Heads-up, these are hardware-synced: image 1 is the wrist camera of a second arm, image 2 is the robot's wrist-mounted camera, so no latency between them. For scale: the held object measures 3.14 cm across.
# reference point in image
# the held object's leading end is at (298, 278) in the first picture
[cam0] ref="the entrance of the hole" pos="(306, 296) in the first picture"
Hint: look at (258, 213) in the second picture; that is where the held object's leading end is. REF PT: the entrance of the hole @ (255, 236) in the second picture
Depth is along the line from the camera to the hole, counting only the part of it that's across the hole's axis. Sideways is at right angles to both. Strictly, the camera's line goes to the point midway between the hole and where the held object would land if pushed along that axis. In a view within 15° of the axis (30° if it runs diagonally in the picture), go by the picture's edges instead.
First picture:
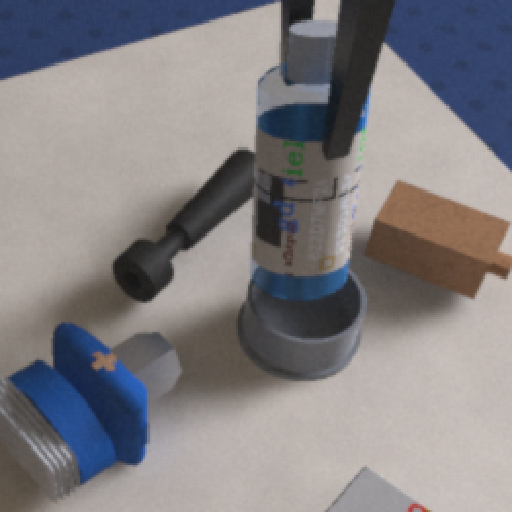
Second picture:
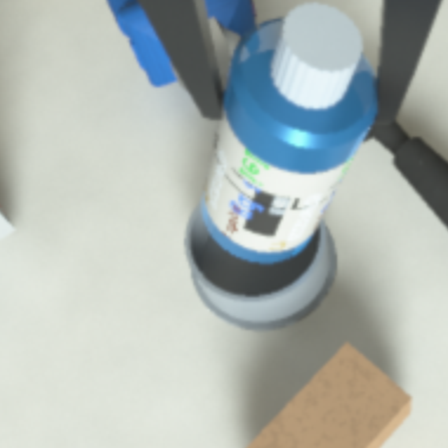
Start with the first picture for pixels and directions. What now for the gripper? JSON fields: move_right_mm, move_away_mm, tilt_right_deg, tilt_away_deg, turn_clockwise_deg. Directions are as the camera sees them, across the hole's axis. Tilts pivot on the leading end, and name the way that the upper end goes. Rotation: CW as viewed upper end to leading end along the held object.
{"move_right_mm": 4.1, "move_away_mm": 0.0, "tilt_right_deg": 8, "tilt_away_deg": -17, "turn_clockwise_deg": 0}
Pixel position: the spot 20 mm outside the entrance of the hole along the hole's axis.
(317, 252)
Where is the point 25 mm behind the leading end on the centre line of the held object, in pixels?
(303, 205)
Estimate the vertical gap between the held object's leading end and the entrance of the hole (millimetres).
6.9
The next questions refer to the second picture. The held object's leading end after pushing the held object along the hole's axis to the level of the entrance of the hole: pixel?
(262, 224)
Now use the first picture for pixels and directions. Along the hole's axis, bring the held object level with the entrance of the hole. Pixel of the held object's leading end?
(294, 293)
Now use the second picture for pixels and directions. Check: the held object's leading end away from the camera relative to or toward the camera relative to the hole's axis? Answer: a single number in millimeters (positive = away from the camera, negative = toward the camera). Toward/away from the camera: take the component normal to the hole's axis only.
2.8
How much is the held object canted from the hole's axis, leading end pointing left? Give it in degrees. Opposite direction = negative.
17
